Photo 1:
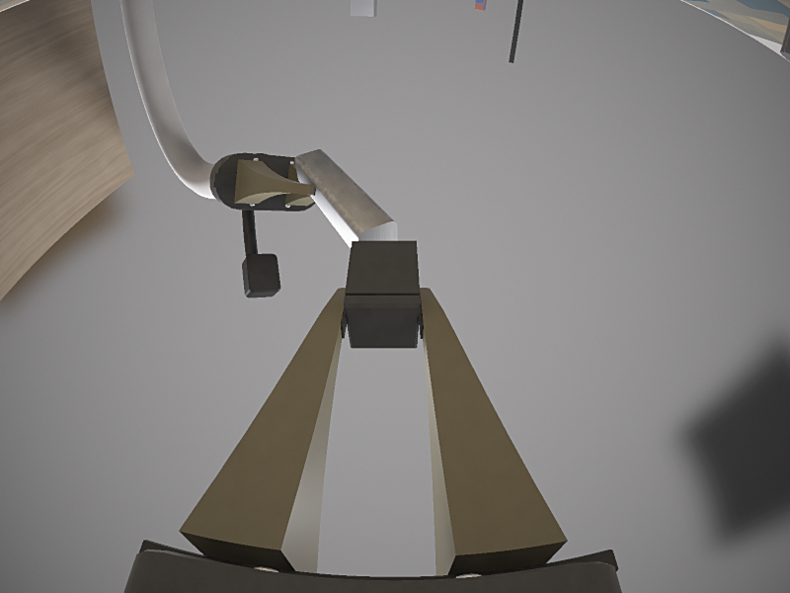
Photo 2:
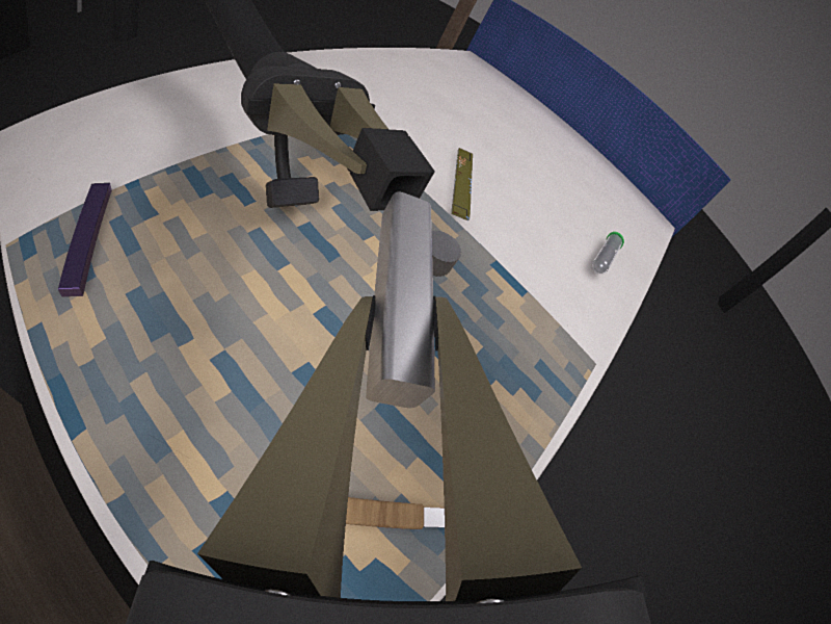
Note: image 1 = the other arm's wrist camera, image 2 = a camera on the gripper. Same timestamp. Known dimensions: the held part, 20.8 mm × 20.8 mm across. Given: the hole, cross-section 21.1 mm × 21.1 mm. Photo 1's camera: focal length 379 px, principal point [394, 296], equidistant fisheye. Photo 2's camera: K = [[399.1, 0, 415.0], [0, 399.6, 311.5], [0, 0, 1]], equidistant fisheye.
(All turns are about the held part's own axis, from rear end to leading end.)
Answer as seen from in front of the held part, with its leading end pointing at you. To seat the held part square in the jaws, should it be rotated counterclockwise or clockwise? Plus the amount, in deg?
25° clockwise

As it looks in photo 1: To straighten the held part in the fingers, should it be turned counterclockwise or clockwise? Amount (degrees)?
25° clockwise

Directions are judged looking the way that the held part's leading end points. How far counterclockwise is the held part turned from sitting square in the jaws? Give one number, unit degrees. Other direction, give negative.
-25

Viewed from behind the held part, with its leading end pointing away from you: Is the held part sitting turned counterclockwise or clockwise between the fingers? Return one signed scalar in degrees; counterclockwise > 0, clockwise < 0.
-25
